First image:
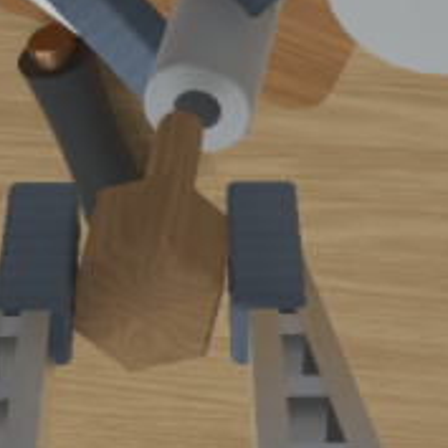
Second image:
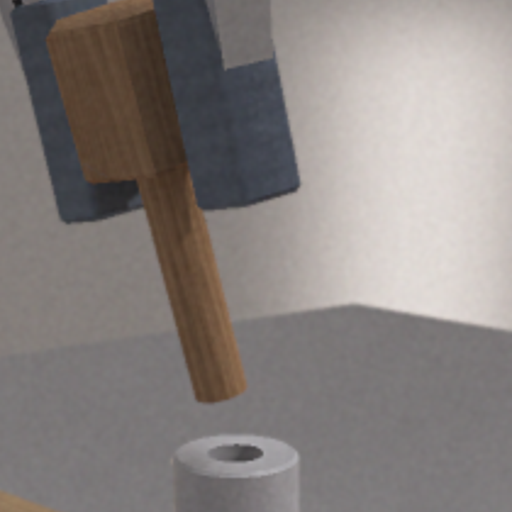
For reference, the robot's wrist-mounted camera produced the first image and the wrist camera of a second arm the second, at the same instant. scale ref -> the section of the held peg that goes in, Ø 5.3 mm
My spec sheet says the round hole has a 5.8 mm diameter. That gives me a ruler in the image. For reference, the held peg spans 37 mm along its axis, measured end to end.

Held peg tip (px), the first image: (180, 131)
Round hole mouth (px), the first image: (197, 110)
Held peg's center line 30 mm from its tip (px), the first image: (152, 268)
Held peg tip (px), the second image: (221, 392)
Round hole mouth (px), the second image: (235, 453)
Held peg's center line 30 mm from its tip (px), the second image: (142, 91)
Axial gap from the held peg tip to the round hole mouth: 7 mm
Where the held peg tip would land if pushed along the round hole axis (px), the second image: (222, 459)
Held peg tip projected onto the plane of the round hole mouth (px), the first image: (191, 93)
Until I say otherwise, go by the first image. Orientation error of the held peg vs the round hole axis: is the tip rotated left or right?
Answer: Left
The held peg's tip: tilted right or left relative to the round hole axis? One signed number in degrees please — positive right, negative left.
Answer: -2
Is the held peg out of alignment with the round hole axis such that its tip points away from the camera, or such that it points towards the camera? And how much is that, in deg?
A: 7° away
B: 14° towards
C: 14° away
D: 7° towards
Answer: C
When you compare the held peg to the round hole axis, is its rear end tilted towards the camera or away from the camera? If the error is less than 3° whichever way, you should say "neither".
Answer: Towards
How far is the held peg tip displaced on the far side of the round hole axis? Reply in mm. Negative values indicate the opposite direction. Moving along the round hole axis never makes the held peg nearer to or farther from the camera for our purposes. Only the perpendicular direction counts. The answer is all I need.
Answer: -2
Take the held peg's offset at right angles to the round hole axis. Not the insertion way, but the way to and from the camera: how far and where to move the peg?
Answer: 2 mm farther from the camera
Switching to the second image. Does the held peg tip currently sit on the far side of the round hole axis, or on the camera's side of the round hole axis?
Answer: Camera's side
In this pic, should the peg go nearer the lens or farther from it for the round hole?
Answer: Farther
